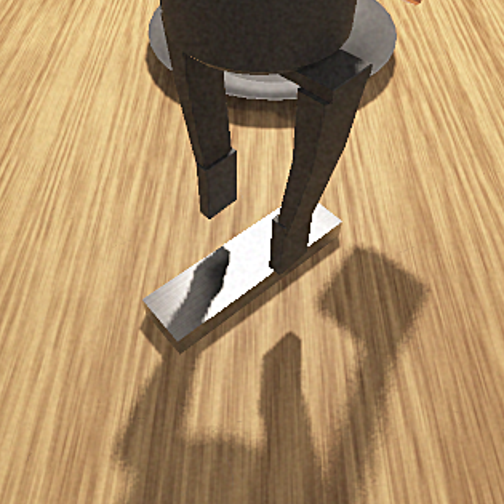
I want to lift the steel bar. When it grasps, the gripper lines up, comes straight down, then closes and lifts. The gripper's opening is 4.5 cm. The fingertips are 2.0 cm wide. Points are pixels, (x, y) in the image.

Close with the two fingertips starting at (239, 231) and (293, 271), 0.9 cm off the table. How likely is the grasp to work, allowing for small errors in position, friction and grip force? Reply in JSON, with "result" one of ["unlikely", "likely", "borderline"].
{"result": "likely"}
